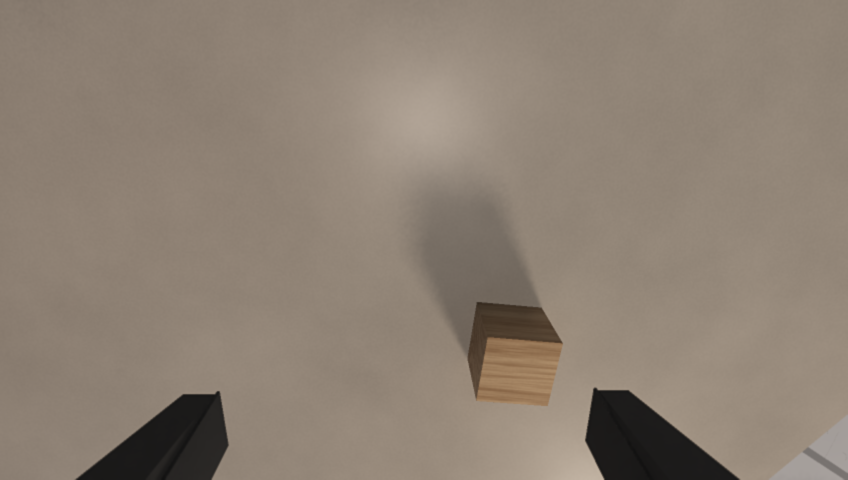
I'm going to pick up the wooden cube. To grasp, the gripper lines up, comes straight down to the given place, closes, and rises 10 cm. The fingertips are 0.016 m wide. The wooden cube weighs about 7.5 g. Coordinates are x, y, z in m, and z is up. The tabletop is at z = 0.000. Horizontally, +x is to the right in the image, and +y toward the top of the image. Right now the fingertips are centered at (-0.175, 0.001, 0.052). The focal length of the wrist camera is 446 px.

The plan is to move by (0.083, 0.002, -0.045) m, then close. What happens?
A finger hits the wooden cube on the way in.

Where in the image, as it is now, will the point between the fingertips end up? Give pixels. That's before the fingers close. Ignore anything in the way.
(652, 313)

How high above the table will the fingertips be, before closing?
0.007 m

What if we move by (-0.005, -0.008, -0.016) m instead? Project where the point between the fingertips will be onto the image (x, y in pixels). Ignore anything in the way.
(392, 399)

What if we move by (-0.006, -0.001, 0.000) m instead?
(385, 422)

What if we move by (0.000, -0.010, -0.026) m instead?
(409, 384)

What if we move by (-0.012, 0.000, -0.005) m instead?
(362, 405)

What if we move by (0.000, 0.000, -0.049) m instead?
(409, 316)
